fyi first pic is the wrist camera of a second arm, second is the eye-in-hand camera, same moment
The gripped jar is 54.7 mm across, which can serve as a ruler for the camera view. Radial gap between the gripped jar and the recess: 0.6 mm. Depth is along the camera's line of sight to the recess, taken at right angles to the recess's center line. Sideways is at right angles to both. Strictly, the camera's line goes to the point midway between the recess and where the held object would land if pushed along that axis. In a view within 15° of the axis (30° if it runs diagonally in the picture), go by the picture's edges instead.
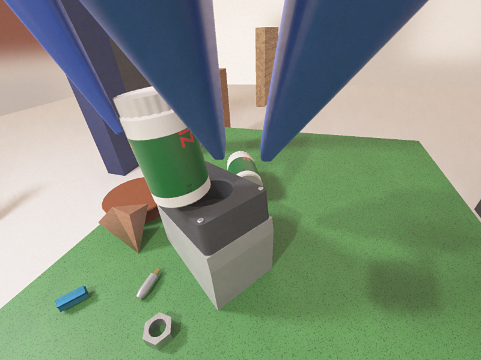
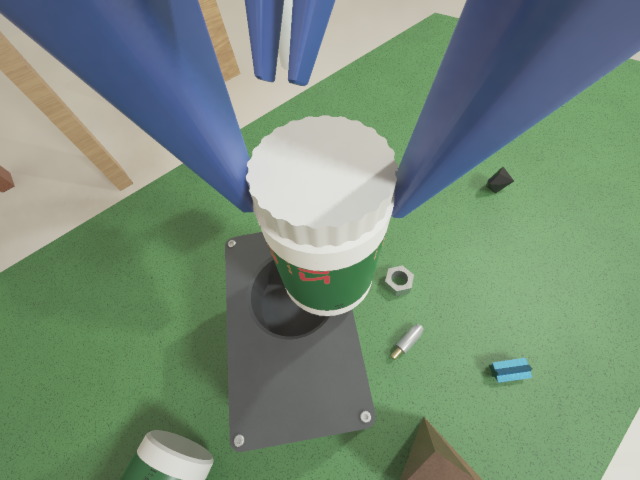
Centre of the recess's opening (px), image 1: [206, 190]
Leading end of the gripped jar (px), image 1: [183, 191]
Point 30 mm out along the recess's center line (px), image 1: [200, 165]
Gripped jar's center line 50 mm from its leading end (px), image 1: [166, 143]
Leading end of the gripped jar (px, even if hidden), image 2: [327, 272]
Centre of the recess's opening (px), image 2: [291, 291]
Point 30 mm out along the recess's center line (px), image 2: [281, 276]
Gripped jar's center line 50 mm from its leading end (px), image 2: [325, 230]
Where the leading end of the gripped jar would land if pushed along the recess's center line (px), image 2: [328, 279]
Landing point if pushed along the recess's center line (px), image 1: [186, 202]
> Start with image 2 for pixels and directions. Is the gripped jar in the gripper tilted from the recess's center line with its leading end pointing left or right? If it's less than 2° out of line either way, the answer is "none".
Left
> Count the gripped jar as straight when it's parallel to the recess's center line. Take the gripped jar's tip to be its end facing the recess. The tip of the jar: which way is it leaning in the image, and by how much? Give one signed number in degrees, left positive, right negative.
4°
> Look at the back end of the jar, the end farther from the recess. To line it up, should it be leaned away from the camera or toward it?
Toward it
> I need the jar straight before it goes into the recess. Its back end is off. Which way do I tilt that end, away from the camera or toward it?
Toward the camera.
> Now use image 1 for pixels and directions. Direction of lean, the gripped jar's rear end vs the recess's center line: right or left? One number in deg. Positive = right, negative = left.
-2
